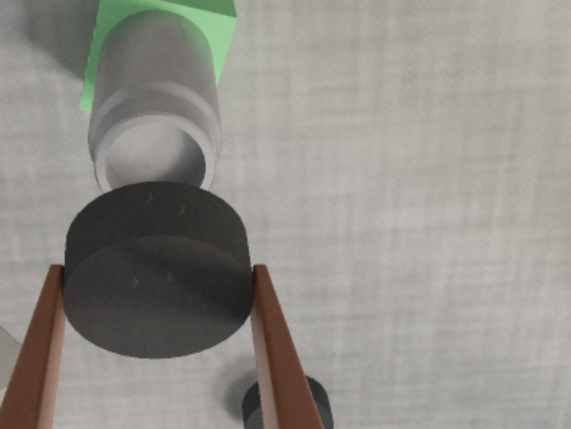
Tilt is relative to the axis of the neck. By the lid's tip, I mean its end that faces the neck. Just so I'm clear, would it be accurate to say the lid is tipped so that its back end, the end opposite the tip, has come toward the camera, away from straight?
No
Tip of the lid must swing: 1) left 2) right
2
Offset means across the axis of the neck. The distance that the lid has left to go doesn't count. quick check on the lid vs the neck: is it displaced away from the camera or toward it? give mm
toward the camera, 8.1 mm
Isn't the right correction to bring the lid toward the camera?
No
